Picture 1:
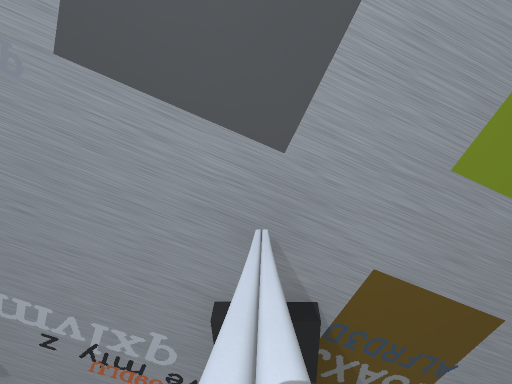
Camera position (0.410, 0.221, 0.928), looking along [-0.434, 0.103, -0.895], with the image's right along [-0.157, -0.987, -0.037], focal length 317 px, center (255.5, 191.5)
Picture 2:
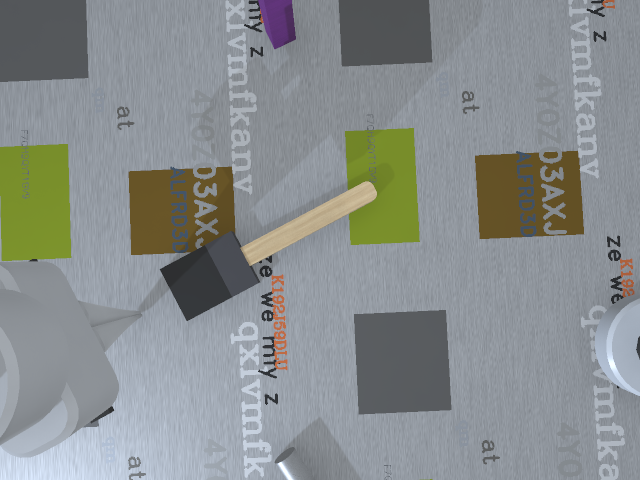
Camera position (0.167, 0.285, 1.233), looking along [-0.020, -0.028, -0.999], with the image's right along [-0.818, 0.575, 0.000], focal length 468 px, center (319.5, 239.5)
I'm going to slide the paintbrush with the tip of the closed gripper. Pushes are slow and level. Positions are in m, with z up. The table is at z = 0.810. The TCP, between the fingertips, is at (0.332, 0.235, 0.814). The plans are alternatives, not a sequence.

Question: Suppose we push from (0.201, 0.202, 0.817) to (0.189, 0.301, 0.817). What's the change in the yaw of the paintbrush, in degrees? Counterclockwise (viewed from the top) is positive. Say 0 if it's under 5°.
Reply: -35

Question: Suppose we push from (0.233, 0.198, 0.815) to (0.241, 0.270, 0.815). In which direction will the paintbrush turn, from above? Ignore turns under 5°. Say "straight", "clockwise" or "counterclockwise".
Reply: counterclockwise

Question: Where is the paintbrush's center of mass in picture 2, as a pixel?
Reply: (251, 254)
